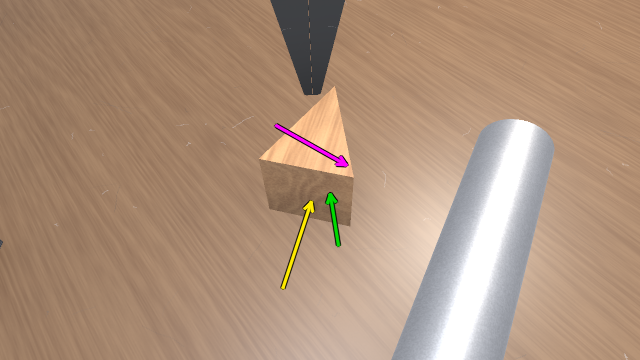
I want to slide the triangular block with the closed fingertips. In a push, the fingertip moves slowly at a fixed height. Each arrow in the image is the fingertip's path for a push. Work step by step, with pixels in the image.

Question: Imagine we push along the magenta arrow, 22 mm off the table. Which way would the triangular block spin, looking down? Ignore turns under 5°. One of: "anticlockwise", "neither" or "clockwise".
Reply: Center of mass: (317, 165)
Path: (276, 125) to (345, 164)
Looking along the push, its line passes 10 mm left of the center of mass.
Pushing on the left turns it clockwise.
Answer: clockwise
